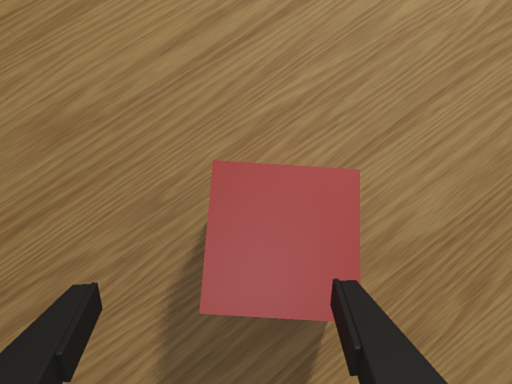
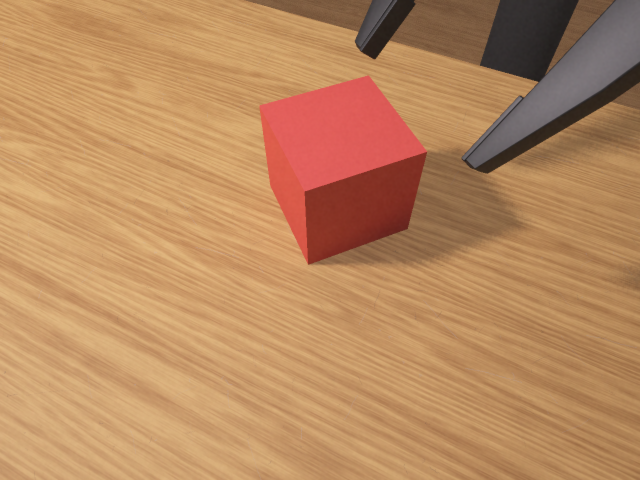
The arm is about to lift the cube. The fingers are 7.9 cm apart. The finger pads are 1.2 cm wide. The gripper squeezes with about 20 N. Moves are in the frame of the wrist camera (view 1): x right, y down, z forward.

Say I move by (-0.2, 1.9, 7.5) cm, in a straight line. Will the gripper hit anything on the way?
Yes

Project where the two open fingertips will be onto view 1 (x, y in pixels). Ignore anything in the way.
(150, 296) and (302, 293)

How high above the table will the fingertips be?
1.3 cm

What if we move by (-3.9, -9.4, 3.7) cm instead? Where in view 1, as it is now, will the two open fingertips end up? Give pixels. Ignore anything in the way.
(42, 54) and (226, 54)

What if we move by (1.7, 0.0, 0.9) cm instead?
(156, 288) and (372, 285)
